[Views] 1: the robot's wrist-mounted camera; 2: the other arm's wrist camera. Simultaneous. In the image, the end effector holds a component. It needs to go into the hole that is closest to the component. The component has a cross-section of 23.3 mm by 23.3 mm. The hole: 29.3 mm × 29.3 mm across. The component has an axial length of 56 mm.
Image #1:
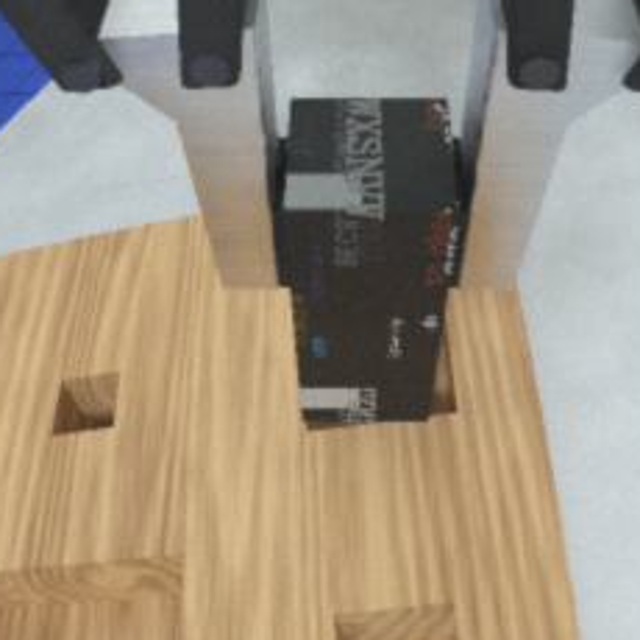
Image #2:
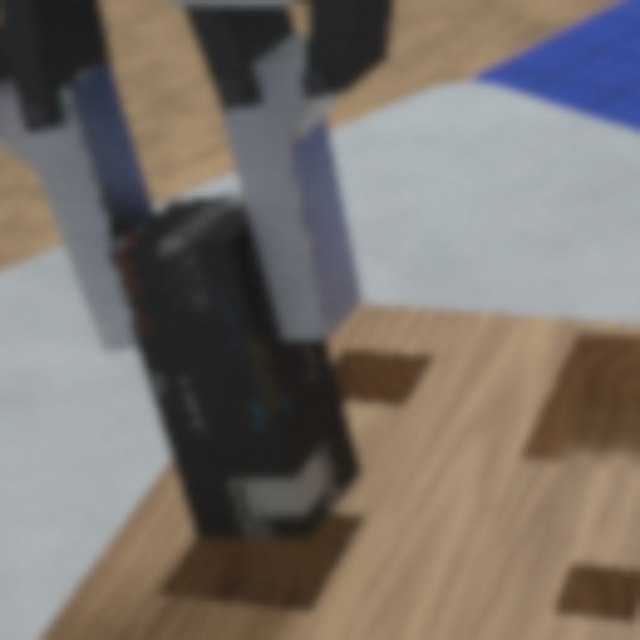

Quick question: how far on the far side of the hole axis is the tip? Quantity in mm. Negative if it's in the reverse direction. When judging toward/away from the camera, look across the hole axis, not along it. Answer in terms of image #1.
-6
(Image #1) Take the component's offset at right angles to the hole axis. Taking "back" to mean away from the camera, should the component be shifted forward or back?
back
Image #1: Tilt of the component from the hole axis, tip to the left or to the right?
left
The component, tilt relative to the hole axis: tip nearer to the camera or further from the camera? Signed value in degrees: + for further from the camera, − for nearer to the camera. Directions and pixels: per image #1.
6
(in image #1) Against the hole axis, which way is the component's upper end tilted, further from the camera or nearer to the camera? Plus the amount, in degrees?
nearer, 6°
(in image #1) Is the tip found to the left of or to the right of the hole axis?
left
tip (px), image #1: (365,368)
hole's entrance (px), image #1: (377,361)
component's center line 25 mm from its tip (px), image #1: (367,287)
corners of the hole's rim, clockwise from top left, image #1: (304,315), (442,296), (457,412), (306,432)
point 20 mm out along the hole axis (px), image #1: (361,295)
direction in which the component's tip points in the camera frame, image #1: [0.00, 0.46, 0.89]
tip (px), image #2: (281,506)
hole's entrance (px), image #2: (264,554)
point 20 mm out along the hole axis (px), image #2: (249,462)
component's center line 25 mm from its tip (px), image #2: (245,383)
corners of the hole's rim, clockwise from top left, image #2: (220,500), (366,515), (312,612), (156,594)
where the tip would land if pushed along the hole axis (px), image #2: (285,535)
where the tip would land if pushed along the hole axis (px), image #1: (370,387)
